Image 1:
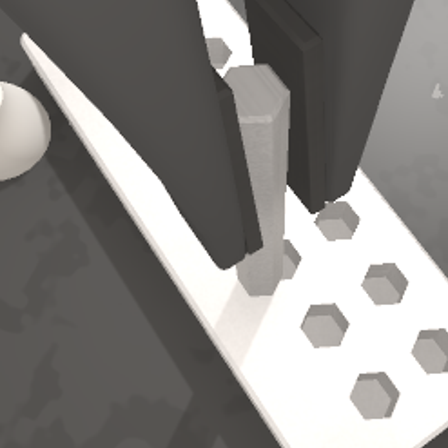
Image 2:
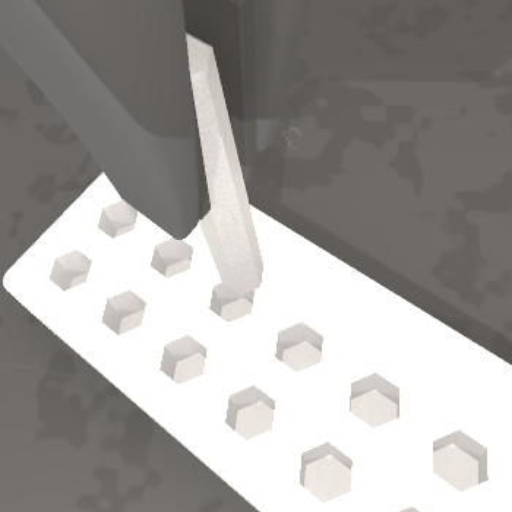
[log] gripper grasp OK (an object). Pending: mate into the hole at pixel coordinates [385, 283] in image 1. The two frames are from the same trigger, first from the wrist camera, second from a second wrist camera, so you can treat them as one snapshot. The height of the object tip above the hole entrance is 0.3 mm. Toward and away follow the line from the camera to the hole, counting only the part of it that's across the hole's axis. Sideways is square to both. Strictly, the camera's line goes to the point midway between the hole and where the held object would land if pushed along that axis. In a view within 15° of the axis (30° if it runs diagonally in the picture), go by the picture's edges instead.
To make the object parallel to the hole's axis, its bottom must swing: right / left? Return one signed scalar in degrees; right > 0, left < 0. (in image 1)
-1
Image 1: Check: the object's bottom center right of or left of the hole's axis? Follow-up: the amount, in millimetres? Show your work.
Bottom at (260, 278), hole at (385, 283)
Gap along the axis ≈ 0.3 mm
Pushed straight in, it lands at (260, 278)
Its miss has a component of 121.7 px left
Scale that way ≈ 5.4 px/mm
Offset = 121.7 / 5.4 = 22.5 mm
So: 22.5 mm left
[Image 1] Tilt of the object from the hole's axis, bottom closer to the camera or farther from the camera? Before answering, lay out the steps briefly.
If it were straight, the object would be seen about 15° from end-on
It's seen about 18° from end-on
Its tail end leans 18 - 15 = 3° farther from the camera, so its bottom points closer to the camera
So: closer
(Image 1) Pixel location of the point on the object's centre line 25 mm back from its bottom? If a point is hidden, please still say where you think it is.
(257, 226)
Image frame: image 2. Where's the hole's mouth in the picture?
(124, 312)
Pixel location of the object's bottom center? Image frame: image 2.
(243, 275)
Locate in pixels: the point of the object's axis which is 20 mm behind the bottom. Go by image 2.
(228, 228)
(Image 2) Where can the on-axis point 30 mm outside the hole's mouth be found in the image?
(67, 236)
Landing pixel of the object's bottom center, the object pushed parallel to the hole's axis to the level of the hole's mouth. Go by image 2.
(243, 276)
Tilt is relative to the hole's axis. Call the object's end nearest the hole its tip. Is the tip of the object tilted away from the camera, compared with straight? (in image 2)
Yes
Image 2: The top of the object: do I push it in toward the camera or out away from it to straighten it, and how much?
Out away from the camera, 3 degrees
